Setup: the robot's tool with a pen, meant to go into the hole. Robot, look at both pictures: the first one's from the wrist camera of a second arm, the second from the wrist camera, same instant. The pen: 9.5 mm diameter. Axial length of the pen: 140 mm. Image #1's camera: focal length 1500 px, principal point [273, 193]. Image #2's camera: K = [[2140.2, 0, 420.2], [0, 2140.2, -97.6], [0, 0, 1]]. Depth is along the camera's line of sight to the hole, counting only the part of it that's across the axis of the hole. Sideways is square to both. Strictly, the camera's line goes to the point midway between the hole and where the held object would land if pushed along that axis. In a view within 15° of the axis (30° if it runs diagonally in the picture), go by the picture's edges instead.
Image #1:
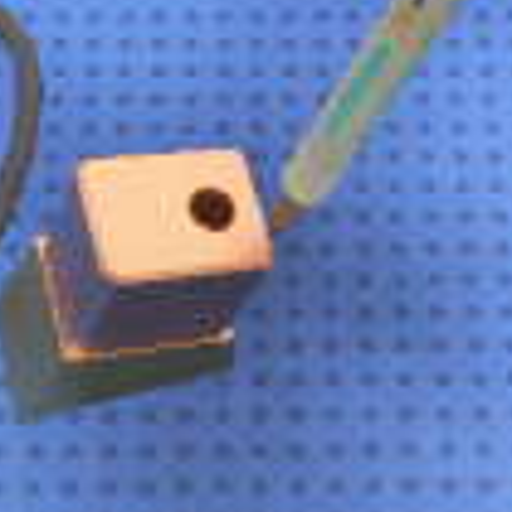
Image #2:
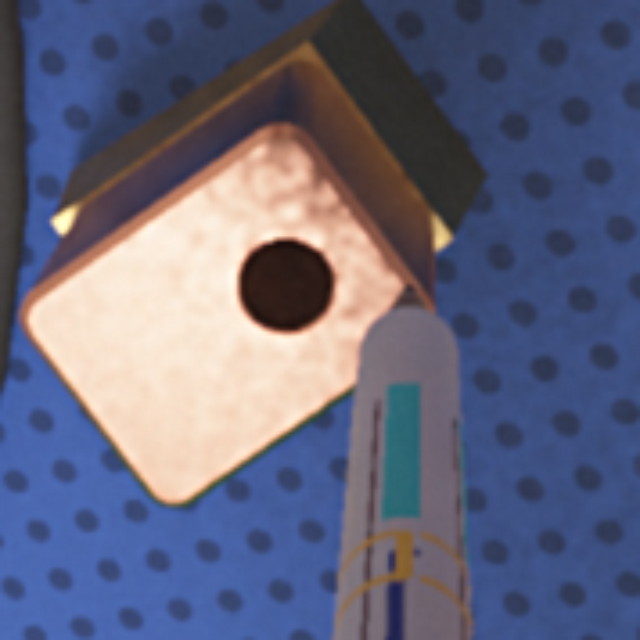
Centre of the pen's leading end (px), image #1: [270, 236]
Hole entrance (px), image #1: [212, 208]
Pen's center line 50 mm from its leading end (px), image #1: [361, 99]
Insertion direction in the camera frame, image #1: [-0.32, 0.51, 0.80]
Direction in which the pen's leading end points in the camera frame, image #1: [-0.32, 0.51, 0.80]
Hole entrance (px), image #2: [286, 286]
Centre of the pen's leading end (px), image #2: [409, 287]
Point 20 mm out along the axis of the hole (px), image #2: [272, 349]
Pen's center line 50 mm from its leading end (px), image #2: [405, 473]
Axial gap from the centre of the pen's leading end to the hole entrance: 0.2 mm
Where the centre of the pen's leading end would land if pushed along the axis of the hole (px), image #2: [409, 287]
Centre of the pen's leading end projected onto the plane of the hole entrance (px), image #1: [269, 236]
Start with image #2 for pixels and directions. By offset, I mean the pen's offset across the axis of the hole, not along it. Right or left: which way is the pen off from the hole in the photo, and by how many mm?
Right, 12.9 mm
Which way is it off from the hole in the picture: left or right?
Right
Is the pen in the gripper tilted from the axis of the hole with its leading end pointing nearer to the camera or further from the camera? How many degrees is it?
0 degrees
